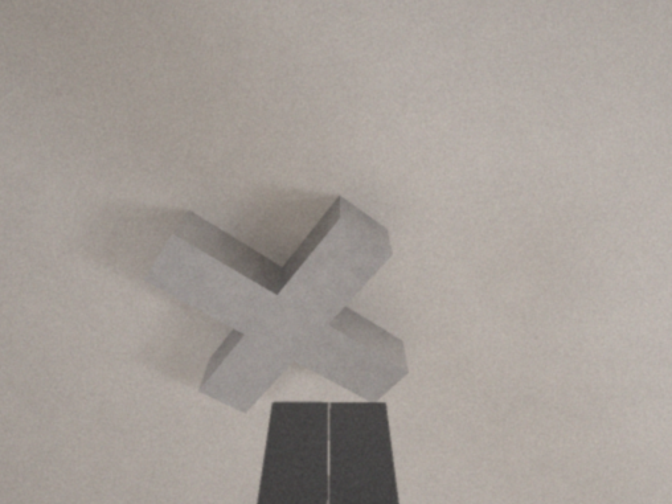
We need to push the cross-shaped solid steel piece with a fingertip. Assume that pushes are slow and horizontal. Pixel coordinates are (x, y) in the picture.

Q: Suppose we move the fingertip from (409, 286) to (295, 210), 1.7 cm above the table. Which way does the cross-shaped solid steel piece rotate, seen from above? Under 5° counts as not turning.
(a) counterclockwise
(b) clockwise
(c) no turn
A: a

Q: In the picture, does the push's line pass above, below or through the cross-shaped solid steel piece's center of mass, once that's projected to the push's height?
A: Above it

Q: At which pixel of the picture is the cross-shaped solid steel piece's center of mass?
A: (288, 314)
